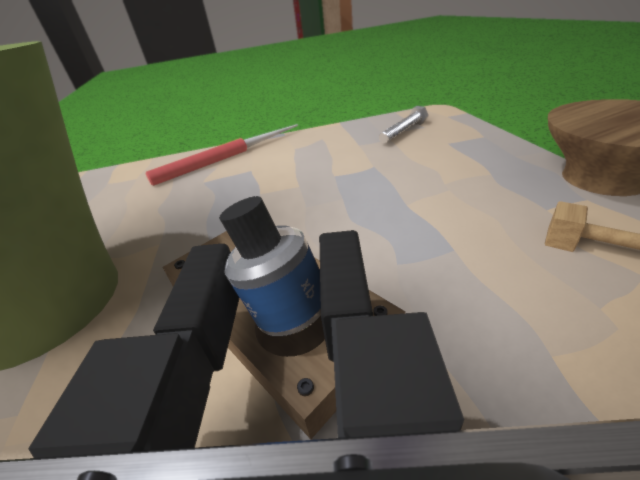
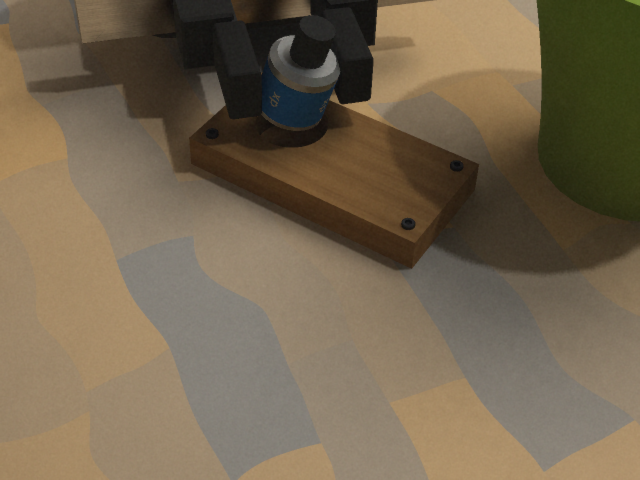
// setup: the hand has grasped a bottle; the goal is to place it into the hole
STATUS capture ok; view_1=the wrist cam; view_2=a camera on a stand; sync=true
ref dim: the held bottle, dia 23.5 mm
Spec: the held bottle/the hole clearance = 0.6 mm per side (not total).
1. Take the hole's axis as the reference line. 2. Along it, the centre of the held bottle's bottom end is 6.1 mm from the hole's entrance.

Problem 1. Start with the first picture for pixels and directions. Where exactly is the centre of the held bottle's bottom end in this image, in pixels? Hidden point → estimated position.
(295, 309)

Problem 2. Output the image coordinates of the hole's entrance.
(293, 321)

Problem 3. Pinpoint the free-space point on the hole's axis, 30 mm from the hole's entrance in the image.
(275, 248)

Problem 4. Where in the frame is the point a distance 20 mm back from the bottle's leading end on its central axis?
(267, 257)

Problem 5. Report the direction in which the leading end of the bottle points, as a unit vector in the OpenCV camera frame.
[0.35, 0.82, 0.46]

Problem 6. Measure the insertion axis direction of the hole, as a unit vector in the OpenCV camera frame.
[0.11, 0.80, 0.59]

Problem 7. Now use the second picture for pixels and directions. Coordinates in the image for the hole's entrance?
(291, 123)

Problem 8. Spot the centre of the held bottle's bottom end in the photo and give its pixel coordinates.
(287, 109)

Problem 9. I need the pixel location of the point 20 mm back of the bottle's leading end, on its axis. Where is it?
(303, 65)

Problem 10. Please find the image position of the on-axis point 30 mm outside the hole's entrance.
(292, 51)

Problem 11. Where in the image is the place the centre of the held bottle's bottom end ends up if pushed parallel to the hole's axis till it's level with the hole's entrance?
(287, 123)

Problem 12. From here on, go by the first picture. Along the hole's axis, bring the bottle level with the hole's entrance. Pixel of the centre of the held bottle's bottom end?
(298, 322)

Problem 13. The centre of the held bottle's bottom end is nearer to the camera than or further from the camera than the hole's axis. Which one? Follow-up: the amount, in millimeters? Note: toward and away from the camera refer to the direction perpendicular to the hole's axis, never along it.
0.8 mm nearer

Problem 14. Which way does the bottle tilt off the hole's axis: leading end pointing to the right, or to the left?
Right

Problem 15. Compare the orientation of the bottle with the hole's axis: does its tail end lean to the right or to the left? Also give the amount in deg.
11.7° left

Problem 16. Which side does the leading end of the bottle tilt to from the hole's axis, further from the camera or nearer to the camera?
Nearer

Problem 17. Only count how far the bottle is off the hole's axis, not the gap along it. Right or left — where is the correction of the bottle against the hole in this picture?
Left
